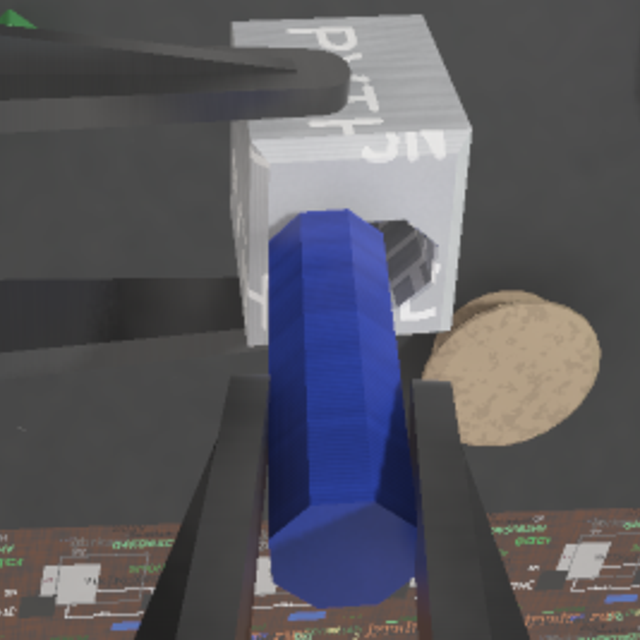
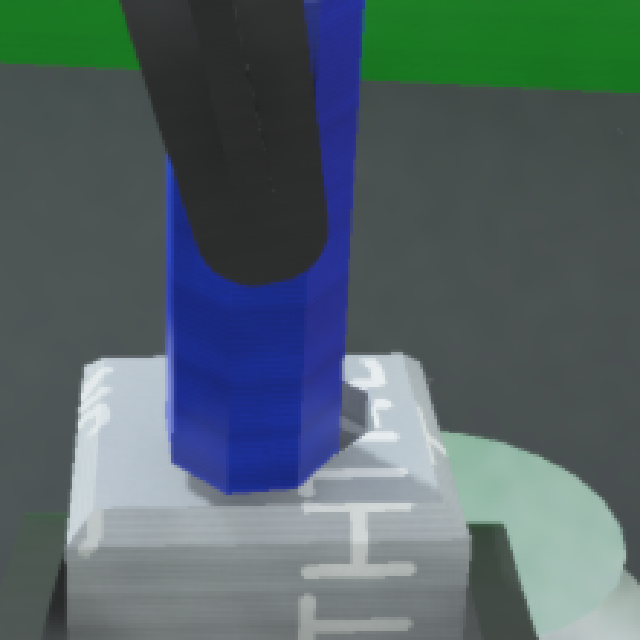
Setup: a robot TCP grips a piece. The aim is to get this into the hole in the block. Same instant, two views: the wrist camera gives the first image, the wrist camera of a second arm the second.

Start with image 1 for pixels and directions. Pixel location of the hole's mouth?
(378, 268)
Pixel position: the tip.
(327, 256)
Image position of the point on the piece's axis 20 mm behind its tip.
(333, 360)
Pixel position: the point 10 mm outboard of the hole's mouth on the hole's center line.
(391, 316)
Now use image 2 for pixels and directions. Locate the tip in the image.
(251, 434)
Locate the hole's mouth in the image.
(292, 407)
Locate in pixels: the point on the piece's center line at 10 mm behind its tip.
(253, 347)
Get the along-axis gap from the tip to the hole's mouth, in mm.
2.1
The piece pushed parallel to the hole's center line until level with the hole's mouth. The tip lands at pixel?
(250, 453)
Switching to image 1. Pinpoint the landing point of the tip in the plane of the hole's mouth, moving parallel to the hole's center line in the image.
(324, 246)
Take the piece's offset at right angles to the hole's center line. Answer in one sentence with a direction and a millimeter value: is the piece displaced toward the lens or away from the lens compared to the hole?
It is displaced 6.3 mm toward the lens.
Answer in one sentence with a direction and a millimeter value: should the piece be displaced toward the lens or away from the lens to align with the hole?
It should be displaced 6.3 mm away from the lens.
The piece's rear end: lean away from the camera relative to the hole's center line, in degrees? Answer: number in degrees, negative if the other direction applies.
-1
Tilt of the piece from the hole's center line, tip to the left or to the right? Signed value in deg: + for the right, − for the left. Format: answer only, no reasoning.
6
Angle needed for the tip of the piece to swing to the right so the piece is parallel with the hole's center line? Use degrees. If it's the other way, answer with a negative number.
-6
